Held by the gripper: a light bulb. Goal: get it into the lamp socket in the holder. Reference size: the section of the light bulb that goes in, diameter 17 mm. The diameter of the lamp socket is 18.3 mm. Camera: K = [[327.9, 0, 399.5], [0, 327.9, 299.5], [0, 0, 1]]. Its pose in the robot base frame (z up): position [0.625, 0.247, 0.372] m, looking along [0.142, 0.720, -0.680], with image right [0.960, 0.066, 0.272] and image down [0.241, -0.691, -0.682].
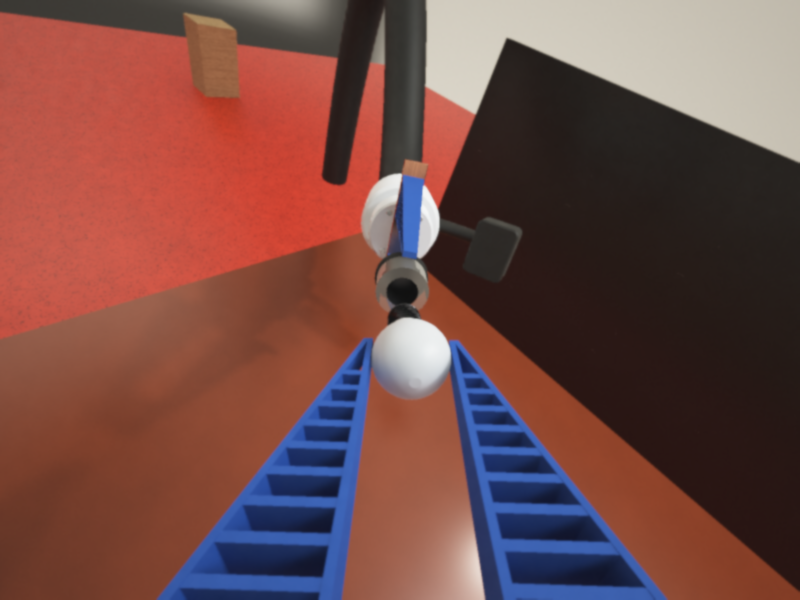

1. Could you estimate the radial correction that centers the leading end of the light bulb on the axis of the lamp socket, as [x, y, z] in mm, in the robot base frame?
[-0.8, 0.8, 2.4]
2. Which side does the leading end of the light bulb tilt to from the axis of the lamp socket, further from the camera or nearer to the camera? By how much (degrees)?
Further, 3°
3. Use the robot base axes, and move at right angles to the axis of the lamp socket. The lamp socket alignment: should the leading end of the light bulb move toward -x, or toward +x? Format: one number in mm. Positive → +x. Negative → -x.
-1
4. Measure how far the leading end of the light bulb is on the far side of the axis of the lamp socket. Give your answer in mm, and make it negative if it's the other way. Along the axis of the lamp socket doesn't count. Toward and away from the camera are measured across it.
3
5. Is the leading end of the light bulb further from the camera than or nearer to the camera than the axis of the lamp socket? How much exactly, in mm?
Further, 3 mm
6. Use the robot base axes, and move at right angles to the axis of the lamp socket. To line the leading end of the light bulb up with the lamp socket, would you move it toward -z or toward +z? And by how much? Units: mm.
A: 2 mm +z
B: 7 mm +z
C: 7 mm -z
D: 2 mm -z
A
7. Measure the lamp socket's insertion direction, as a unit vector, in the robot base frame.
[0.00, 0.95, -0.30]
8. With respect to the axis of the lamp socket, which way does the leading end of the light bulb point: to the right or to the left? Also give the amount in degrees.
Left, 3°
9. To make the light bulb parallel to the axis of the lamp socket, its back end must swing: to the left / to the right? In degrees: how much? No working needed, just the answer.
Left, 3°
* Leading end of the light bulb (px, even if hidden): (403, 317)
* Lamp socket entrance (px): (402, 292)
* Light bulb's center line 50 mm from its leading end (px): (414, 378)
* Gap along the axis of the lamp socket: 24 mm
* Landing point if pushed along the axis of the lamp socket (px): (402, 296)
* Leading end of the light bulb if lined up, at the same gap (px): (403, 313)
